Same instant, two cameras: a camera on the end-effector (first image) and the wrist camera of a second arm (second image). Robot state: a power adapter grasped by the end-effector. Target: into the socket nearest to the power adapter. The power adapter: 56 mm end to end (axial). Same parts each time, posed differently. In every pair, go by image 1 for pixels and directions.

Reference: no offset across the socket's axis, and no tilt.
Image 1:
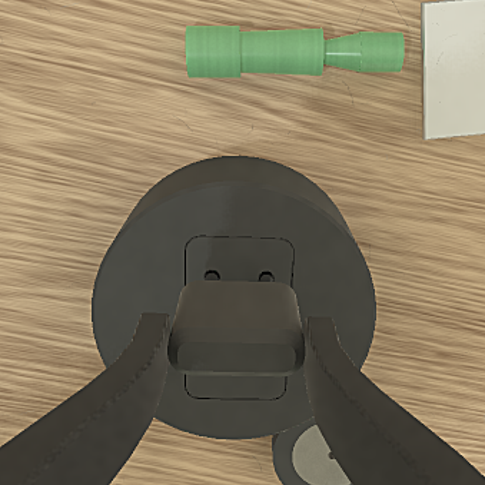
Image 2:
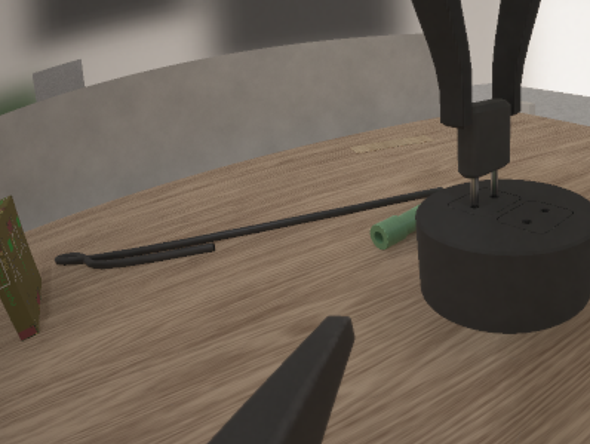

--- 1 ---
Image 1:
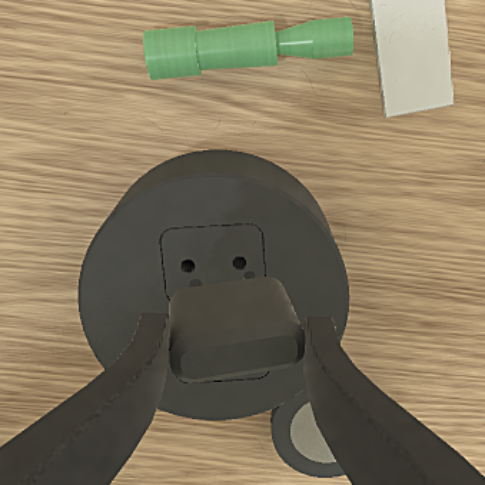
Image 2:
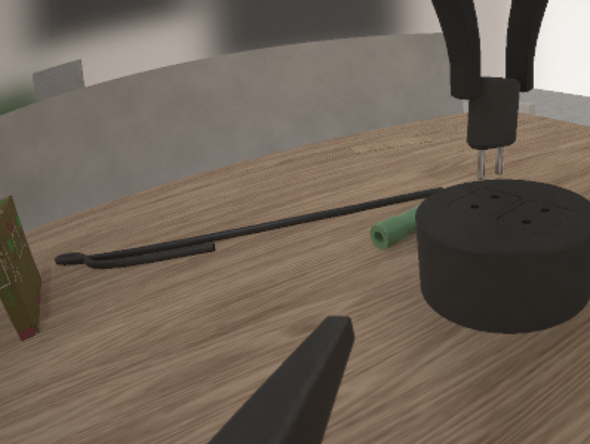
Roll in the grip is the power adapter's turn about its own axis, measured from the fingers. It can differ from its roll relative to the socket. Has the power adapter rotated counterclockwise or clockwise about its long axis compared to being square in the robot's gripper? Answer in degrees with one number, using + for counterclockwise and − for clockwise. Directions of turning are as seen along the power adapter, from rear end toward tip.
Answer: 8.0

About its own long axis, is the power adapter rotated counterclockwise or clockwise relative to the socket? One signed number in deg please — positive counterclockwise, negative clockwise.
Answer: 2.6
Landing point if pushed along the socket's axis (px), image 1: (224, 265)
